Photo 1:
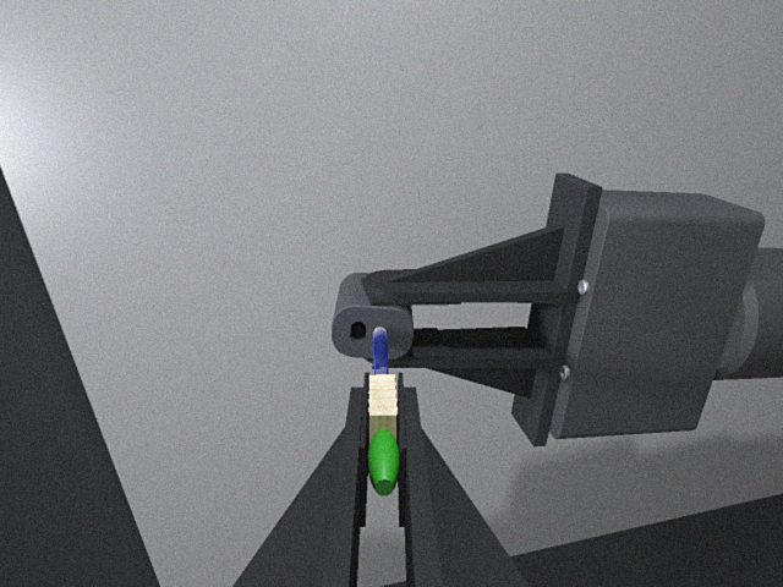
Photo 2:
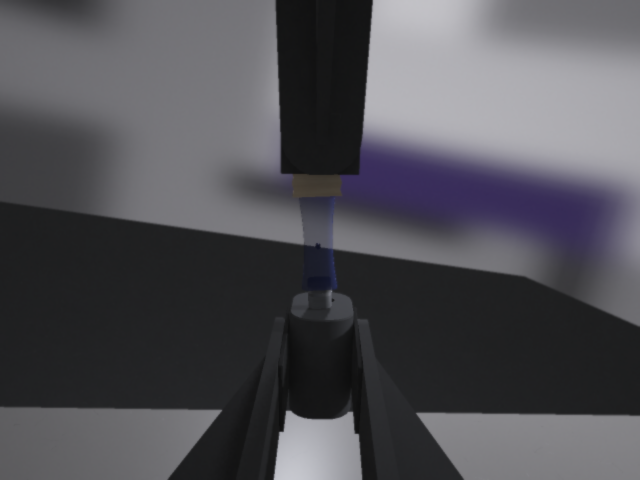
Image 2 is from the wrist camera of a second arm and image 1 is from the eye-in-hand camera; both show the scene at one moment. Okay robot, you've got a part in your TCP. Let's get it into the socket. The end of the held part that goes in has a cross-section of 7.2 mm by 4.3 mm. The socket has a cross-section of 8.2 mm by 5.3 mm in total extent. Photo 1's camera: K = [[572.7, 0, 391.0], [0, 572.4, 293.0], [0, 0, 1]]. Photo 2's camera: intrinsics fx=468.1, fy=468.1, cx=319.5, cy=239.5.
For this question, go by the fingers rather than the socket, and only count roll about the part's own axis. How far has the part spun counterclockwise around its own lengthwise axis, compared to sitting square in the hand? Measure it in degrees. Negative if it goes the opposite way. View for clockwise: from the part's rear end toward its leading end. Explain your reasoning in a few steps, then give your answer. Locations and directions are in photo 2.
Across its leading end, its midline runs from (308, 306) to (331, 305)
Square in the fingers, that would run from (308, 306) to (331, 305)
So it's rolled about 0°
Answer: 0

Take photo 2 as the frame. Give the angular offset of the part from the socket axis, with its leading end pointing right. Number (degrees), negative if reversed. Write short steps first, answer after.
Leading end at (320, 306)
30 mm back along its center line: (317, 210)
If it were straight, that would be at (322, 210)
The difference has a component of 4.7 px left
At about 3.36 px/mm, that's 4.7 / 3.36 = 1.4 mm
Its rear end leans asin(1.4 / 30) = 3° that way, so its leading end points right
Answer: 3

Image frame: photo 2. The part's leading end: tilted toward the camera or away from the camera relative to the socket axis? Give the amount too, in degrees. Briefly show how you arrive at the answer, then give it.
If it were straight, the part would be seen about 71° from end-on
It's seen about 69° from end-on
Its rear end leans 71 - 69 = 2° toward the camera, so its leading end points away from the camera
Answer: Away, 2°

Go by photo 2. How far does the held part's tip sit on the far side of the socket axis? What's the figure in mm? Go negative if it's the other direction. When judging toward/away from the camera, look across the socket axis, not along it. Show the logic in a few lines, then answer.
Photo 2: leading end at (320, 306), socket at (321, 299)
Photo 1: leading end at (380, 335), socket at (358, 332)
Let g be the gap along the axis, d the offset away from photo 2's camera, and s the offset to the right in photo 2
s ≈ -0.5 mm
In photo 2 it looks -2.0 mm out along the axis: 0.95 g + 0.31 d = -2.0
In photo 1 it looks 7.4 mm across the axis (right is positive): -1.0 d - 0.04 s = 7.4
Solving: g = 0.3 mm, d = -7.4 mm
Answer: -7.4

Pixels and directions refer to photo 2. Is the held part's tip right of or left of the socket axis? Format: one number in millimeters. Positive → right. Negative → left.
-0.5
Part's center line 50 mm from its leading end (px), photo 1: (382, 432)
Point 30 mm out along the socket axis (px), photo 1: (353, 379)
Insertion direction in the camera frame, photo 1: [-0.01, -0.38, 0.93]
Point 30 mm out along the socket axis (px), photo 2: (323, 208)
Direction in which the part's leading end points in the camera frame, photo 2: [0.03, 0.98, 0.22]
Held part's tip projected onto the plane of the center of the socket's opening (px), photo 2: (320, 307)
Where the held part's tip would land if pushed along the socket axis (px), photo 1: (380, 335)
